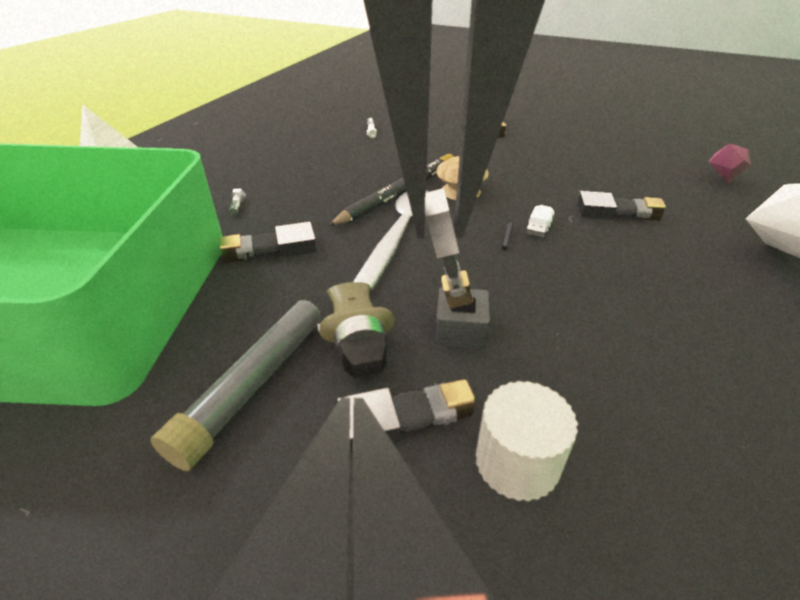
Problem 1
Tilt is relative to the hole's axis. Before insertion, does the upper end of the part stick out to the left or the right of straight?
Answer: left
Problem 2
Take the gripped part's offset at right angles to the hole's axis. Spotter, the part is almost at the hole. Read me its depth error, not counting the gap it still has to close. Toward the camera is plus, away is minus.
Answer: -1.5 mm
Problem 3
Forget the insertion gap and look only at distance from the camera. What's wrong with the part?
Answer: Too far from the camera.
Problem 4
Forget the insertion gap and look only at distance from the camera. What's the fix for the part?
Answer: Move it toward the camera.
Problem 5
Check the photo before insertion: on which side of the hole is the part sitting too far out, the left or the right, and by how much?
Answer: The left, 2.2 mm
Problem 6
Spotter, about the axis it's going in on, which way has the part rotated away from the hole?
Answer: Counterclockwise
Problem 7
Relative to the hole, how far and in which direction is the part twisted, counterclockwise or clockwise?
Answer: It's twisted 9° counterclockwise.
